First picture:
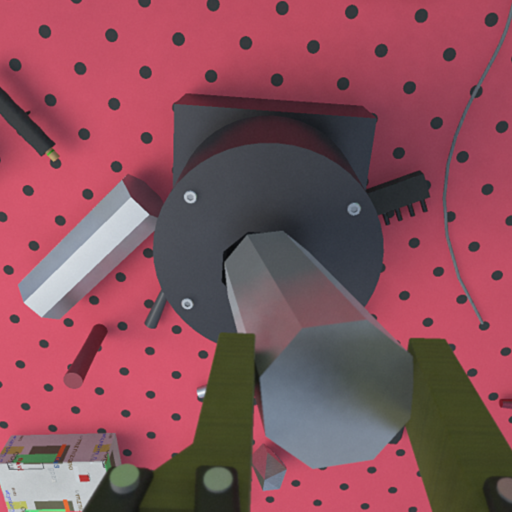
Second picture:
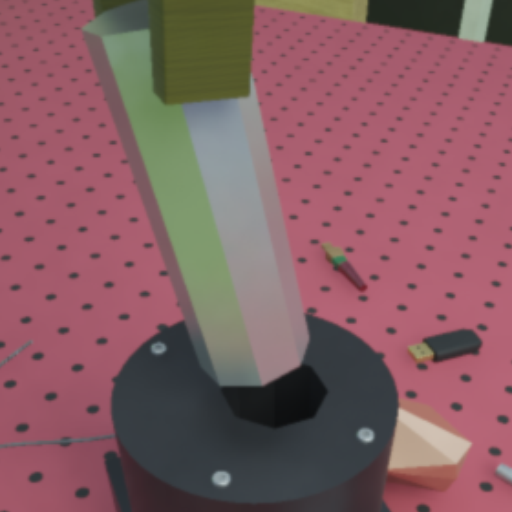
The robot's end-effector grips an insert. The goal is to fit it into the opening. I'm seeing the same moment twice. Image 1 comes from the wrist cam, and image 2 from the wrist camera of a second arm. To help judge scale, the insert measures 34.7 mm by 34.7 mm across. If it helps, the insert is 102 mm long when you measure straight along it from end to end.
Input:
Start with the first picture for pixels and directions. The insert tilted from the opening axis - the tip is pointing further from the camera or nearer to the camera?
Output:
further

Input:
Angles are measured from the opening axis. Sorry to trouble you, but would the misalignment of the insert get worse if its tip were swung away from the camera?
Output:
Yes

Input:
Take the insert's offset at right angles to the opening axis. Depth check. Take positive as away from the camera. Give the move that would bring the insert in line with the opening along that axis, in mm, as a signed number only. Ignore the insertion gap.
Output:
+6.2
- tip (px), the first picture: [268, 274]
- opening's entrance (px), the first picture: [262, 269]
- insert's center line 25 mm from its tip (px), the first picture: [279, 292]
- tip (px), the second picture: [255, 352]
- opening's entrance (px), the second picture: [274, 390]
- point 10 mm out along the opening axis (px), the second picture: [275, 368]
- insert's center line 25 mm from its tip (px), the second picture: [236, 287]
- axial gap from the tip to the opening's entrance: 17.4 mm
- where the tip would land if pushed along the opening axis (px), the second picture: [255, 391]
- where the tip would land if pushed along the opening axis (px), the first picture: [268, 257]
